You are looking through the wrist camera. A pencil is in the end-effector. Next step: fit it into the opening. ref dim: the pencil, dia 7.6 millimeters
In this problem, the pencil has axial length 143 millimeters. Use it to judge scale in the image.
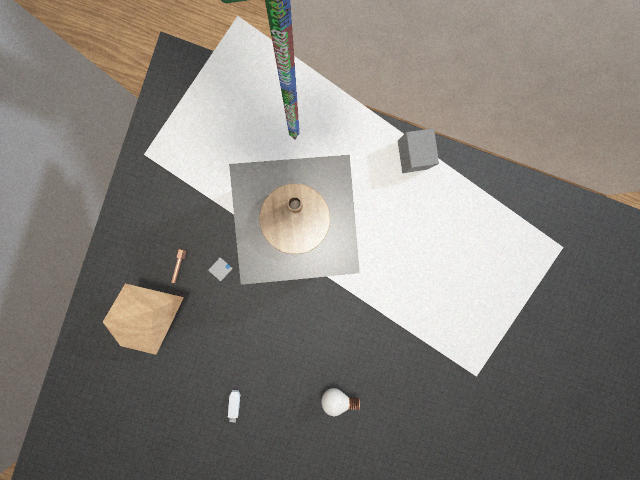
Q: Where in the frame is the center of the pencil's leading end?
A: x=294, y=139

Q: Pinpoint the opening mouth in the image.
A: x=294, y=203

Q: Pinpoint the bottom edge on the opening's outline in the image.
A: x=294, y=209

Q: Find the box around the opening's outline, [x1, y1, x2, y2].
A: [288, 197, 300, 209]

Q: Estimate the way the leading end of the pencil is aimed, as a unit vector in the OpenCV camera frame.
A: [-0.05, -0.03, 1.00]

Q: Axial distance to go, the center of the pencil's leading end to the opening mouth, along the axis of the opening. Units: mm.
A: Can't tell exactly from nearly end-on: probably 22 to 47 mm. A side view would help.

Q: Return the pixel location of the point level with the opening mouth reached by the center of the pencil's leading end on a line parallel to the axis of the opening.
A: x=296, y=152

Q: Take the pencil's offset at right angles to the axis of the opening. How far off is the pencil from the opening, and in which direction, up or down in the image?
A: 39.9 mm up

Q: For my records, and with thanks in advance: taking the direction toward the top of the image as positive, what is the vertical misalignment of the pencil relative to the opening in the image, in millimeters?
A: +39.9 mm

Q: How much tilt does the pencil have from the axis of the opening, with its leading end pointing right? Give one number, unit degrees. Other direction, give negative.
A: 0

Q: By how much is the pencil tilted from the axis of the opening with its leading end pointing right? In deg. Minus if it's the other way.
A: 0
